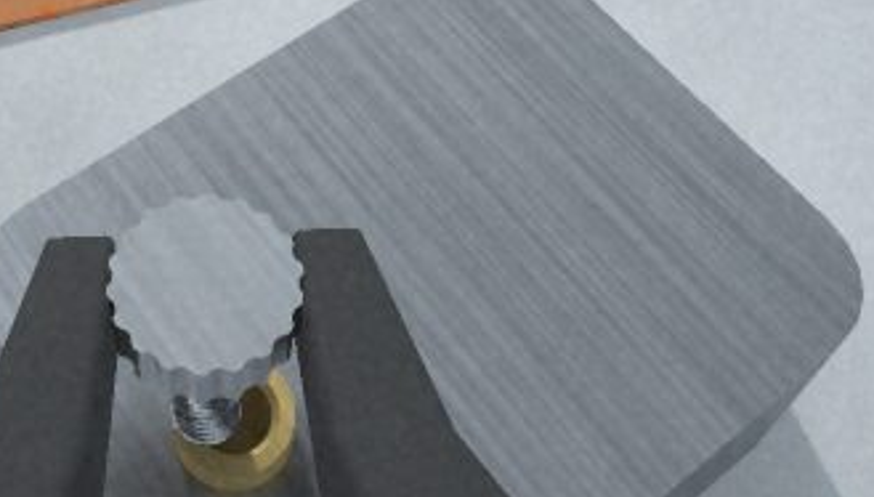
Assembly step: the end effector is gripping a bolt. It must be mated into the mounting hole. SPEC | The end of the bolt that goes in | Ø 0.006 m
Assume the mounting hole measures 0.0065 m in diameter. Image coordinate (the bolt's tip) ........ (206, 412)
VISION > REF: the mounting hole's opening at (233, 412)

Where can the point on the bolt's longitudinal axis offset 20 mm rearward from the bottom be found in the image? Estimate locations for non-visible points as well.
(205, 294)

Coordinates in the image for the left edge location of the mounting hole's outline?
(195, 413)

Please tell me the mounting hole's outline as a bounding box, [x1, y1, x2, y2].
[195, 374, 272, 452]

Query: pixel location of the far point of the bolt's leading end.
(205, 378)

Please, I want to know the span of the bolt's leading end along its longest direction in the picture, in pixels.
69 px

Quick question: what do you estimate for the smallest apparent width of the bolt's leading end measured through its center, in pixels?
67 px

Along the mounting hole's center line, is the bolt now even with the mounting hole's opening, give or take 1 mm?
Yes

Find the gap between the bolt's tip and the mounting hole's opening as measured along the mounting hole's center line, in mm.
0 mm

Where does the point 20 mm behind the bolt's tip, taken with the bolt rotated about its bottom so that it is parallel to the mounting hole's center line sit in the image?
(202, 314)

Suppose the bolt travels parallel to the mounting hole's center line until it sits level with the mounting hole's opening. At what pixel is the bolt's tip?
(206, 413)

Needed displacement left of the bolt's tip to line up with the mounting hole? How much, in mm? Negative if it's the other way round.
-2

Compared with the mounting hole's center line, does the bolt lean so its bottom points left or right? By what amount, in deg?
Left, 1 degree

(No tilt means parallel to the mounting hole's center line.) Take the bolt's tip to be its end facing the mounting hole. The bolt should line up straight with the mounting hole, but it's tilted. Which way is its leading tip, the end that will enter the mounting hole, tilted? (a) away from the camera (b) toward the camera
b

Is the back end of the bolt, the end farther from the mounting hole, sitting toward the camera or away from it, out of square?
Away from it

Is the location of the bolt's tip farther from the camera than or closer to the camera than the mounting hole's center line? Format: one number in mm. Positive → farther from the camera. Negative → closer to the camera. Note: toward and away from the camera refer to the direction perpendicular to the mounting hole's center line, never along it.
0
